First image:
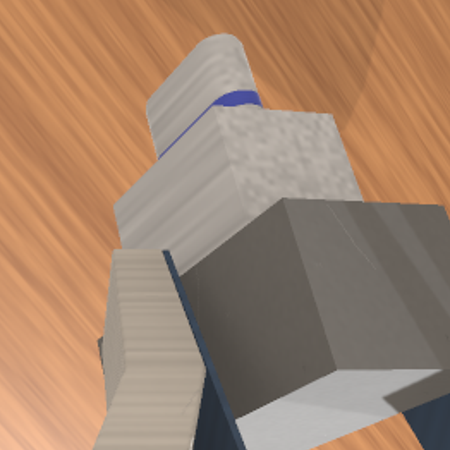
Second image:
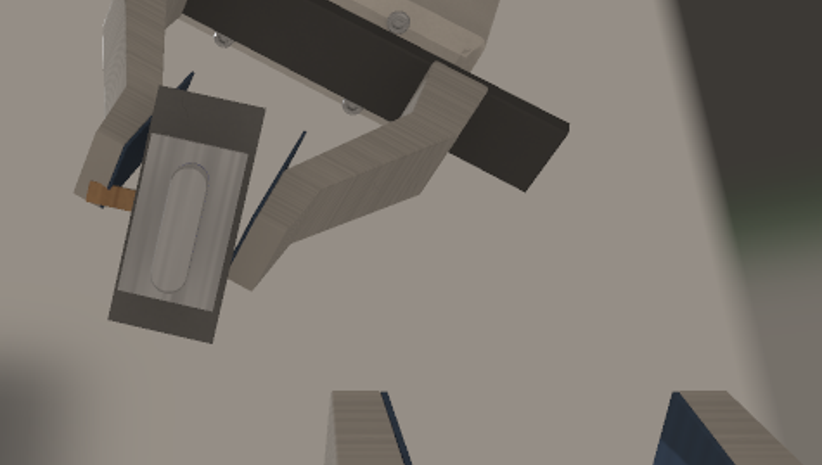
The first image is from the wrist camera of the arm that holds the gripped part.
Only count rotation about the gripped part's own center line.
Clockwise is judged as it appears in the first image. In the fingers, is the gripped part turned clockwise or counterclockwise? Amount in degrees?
Clockwise, 16°
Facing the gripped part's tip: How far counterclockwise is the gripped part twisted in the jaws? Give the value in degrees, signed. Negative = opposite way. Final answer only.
+16
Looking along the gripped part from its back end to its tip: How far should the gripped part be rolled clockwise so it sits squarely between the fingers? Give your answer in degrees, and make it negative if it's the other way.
-16
